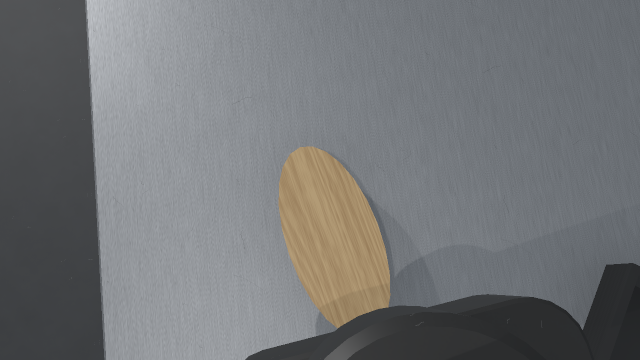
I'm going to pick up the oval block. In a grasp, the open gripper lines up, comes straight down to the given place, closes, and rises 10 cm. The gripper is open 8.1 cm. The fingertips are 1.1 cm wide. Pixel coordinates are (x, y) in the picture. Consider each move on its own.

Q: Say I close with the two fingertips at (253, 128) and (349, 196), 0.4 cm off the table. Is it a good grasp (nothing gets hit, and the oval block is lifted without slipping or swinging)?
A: No.

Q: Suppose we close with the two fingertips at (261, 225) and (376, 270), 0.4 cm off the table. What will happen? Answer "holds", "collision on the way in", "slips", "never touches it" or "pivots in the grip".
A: collision on the way in

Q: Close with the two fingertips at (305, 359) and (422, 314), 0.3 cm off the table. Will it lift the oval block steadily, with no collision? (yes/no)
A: no

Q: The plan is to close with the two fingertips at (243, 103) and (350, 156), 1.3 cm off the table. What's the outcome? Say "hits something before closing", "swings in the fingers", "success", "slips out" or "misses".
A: misses
